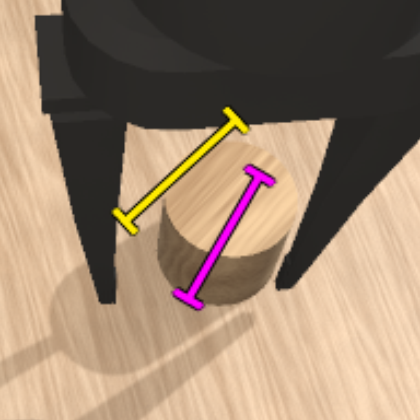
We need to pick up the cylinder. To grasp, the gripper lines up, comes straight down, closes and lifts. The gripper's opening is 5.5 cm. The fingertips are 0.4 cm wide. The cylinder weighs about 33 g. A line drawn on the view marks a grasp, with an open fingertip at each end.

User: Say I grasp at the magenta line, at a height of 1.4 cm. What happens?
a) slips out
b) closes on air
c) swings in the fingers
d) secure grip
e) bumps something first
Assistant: d
